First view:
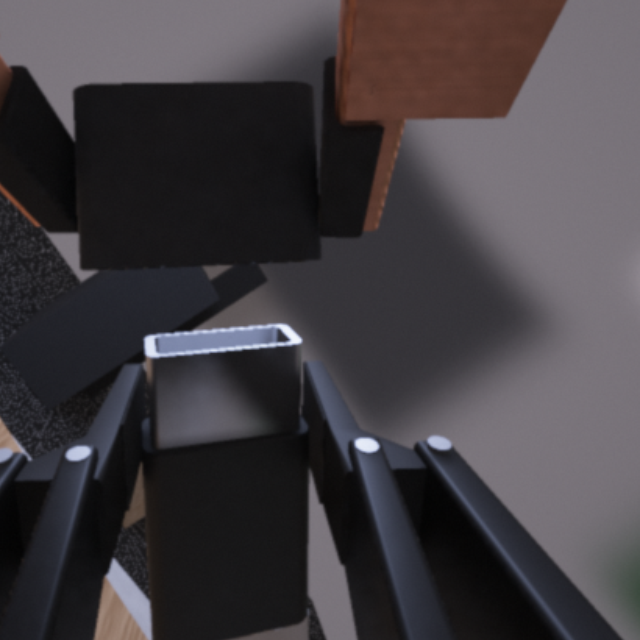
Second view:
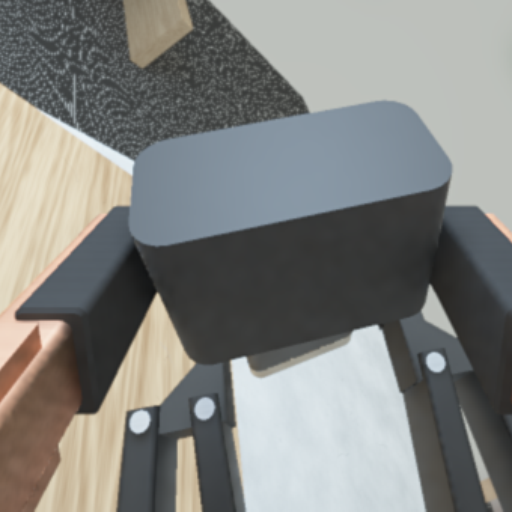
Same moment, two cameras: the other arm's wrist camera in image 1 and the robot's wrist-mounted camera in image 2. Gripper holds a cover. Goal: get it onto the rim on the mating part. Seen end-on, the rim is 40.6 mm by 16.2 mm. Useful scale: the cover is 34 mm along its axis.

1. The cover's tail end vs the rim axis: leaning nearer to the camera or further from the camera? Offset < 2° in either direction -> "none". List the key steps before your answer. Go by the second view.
If it were straight, the cover would be seen about 22° from end-on
It's seen about 33° from end-on
Its tail end leans 33 - 22 = 11° further from the camera, so its leading end points nearer to the camera
So: further
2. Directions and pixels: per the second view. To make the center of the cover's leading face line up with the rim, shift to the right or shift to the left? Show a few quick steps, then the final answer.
Leading end at x=300, y=288, rim at x=294, y=230
Gap along the axis ≈ 25.4 mm
Pushed straight on, it lands at x=300, y=329
Its miss has a component of 4.9 px to the right
Scale that way ≈ 3.88 px/mm
Offset = 4.9 / 3.88 = 1.3 mm
So: left
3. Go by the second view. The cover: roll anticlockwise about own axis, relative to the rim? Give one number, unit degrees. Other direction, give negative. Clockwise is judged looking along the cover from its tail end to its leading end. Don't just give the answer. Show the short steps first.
Across its leading end, its midline runs from x=182, y=315 to x=412, y=263
Matched to the rim, that would run from x=183, y=330 to x=405, y=250
So it's rolled about 8° clockwise
So: -8
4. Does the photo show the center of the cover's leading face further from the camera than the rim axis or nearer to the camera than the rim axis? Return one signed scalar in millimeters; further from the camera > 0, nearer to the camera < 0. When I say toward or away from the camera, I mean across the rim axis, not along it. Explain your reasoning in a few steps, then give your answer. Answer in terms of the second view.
The second view: leading end at x=300, y=288, rim at x=294, y=230
The first view: leading end at x=203, y=265, rim at x=222, y=339
Let g be the gap along the axis, d the offset away from the second view's camera, and s the offset to the right in the second view
s ≈ 1.3 mm
In the second view it looks -11.3 mm out along the axis: 0.47 g + 0.88 d - 0.01 s = -11.3
In the first view it looks 15.2 mm out along the axis: 0.94 g + 0.33 d - 0.06 s = 15.2
Solving: g = 25.5 mm, d = -26.5 mm
So: -26.5
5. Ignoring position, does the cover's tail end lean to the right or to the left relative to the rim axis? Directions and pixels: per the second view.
left
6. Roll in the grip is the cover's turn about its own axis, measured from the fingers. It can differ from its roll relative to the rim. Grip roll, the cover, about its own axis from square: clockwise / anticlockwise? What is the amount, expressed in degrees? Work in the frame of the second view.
anticlockwise, 12°
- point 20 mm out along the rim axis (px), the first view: x=220, y=266
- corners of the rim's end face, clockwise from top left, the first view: x=144, y=336, x=285, y=324, x=304, y=342, x=146, y=357
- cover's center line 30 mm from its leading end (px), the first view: x=197, y=121
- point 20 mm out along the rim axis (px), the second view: x=293, y=190
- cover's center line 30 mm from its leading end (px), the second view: x=289, y=180
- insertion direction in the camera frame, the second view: [0.01, 0.62, 0.78]
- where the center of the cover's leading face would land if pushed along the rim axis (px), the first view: x=207, y=380
